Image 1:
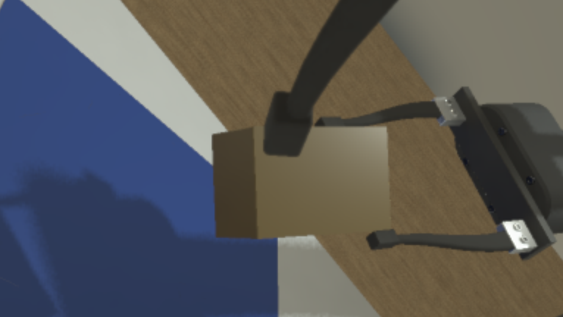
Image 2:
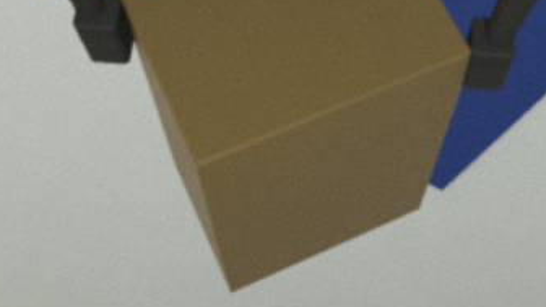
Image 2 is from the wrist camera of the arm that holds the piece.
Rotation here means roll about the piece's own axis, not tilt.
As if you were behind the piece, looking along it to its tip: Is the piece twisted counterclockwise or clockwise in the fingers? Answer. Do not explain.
Counterclockwise
